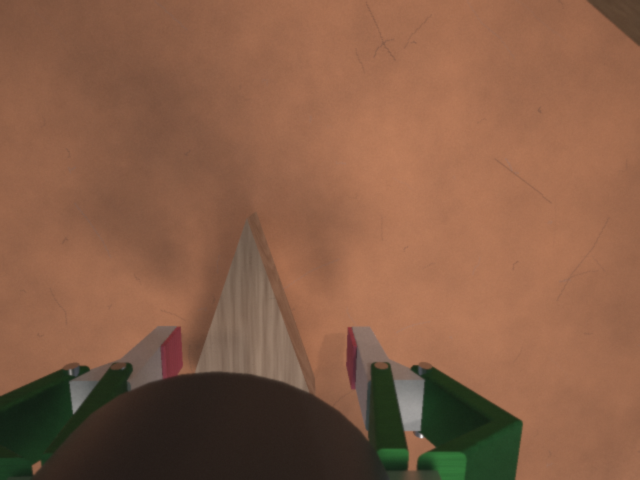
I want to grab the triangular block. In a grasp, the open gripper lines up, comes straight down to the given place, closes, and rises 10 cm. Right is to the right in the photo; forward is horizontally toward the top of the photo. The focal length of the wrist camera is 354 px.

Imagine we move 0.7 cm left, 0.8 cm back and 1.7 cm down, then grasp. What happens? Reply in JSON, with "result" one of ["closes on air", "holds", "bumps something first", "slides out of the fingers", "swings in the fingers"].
{"result": "holds"}

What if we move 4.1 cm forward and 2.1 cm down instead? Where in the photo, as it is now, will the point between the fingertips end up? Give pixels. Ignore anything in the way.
(267, 247)
